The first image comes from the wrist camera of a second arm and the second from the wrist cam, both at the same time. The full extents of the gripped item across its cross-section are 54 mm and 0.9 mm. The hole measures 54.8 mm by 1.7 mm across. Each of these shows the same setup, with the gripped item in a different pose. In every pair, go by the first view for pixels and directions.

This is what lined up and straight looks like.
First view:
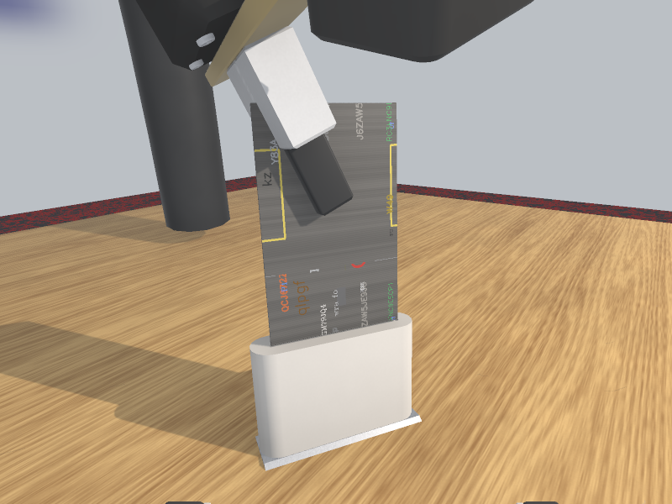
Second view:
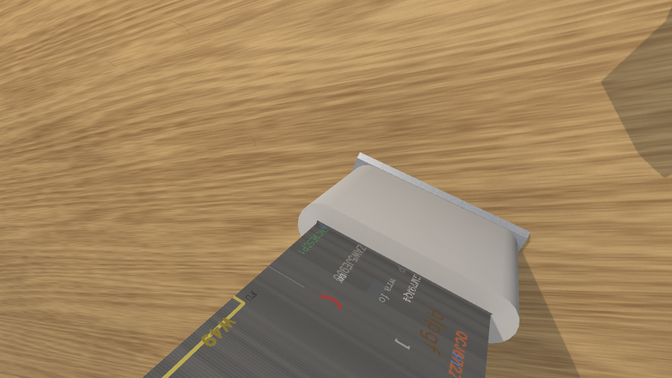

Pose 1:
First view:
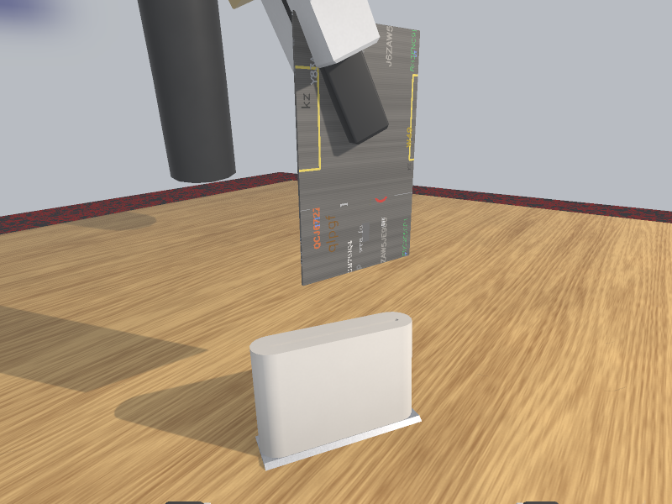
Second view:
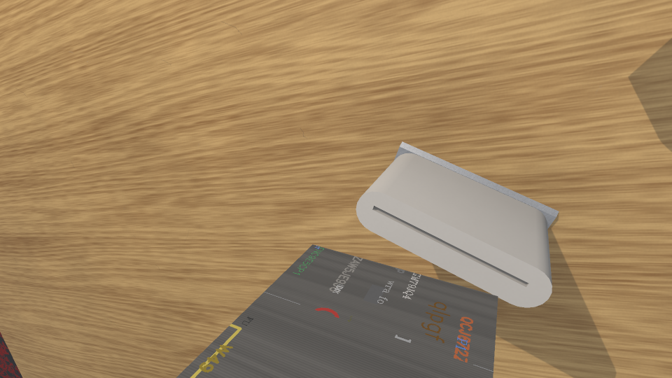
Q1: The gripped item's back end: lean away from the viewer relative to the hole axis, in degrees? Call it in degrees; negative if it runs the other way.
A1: -4
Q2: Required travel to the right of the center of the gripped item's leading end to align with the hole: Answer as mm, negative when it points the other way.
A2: -9.9
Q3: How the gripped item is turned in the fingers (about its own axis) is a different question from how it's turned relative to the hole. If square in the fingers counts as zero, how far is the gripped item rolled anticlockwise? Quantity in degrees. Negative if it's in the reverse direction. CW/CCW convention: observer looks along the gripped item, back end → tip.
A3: 15
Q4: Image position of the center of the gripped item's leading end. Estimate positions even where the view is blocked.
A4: (360, 269)
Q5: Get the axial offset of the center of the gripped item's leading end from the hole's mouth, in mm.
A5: 24.7 mm

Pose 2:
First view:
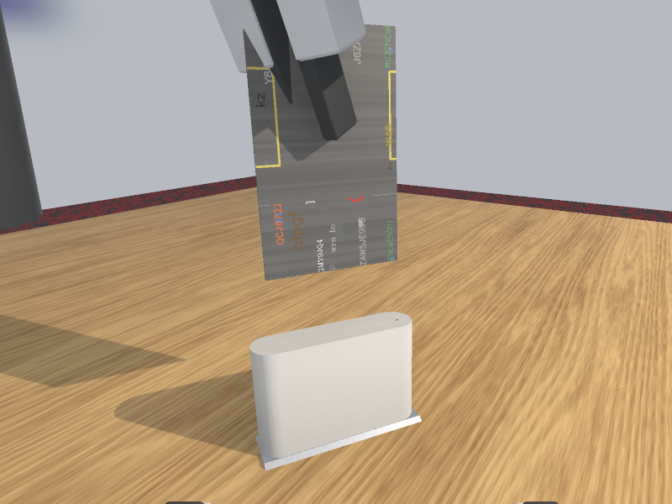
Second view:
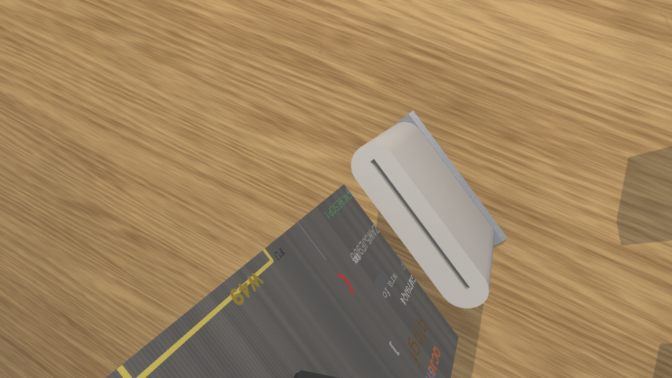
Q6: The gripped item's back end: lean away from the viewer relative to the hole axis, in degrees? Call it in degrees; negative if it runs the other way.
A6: 0
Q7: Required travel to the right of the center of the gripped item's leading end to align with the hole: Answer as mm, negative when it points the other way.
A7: 0.0
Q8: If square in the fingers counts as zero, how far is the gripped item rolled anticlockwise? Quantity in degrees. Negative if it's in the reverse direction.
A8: -30
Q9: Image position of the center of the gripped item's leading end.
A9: (335, 269)
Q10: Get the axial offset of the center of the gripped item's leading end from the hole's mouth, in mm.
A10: 25.7 mm

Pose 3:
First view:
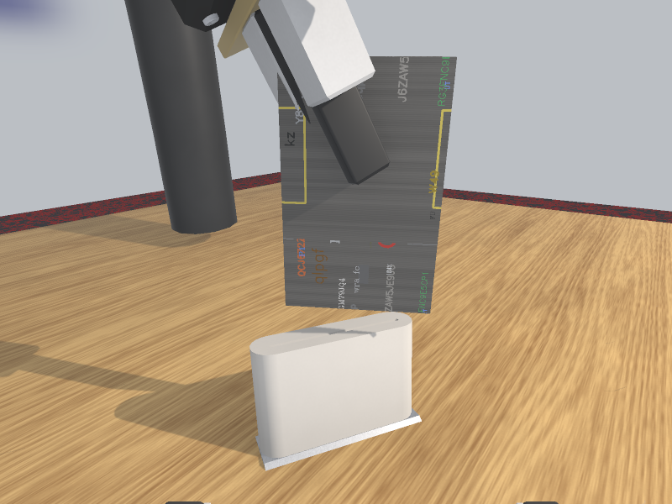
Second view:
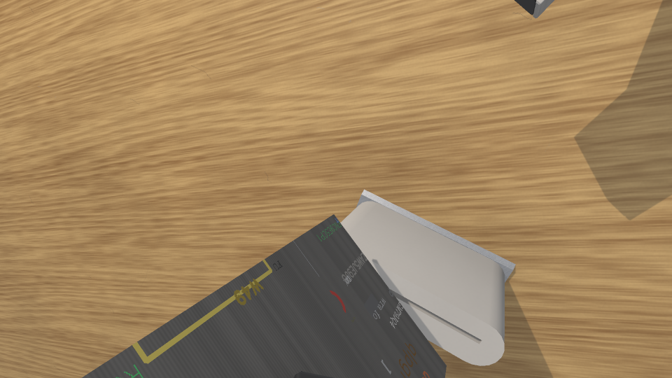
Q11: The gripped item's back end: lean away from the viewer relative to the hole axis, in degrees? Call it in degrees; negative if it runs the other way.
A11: -7
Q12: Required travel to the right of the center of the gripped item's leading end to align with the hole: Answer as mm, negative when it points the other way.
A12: -7.7
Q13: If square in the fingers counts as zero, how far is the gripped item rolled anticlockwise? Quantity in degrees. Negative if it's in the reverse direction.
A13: -28
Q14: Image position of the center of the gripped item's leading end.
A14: (356, 309)
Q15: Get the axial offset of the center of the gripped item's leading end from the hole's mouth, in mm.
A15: 12.0 mm

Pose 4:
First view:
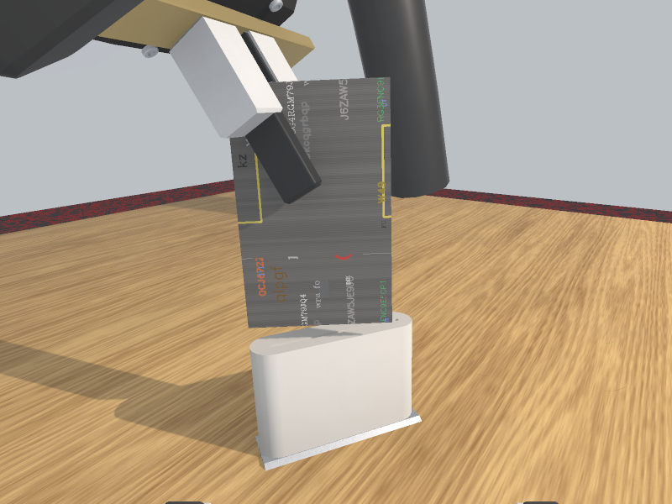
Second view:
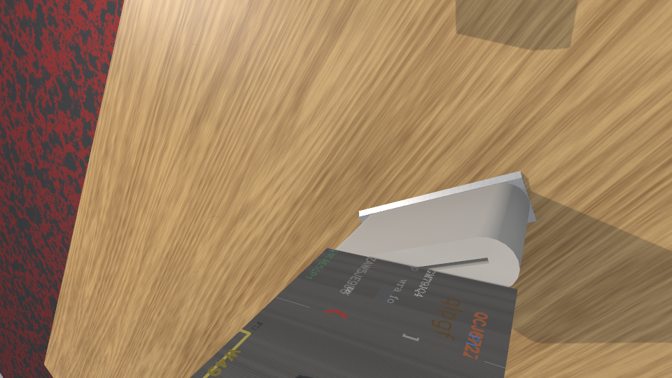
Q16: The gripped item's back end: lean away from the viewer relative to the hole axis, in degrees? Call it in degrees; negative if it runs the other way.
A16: 0
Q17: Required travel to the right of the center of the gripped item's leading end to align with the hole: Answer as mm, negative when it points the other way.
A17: 6.6
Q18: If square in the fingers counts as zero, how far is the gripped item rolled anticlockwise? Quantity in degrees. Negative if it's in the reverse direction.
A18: 22
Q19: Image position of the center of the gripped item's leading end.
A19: (320, 324)
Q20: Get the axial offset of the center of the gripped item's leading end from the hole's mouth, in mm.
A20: 6.5 mm
